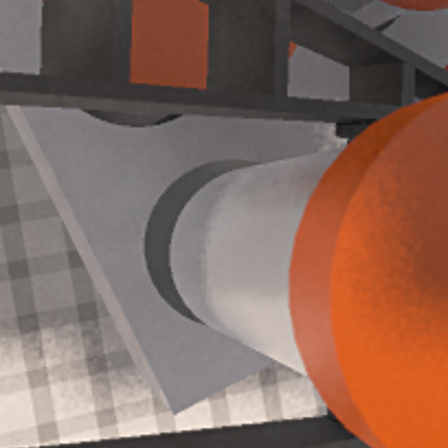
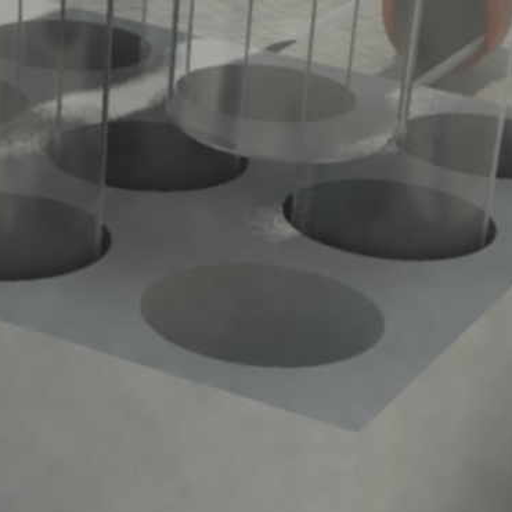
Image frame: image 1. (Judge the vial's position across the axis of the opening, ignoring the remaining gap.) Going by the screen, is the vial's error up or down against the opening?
The error is down on the screen.
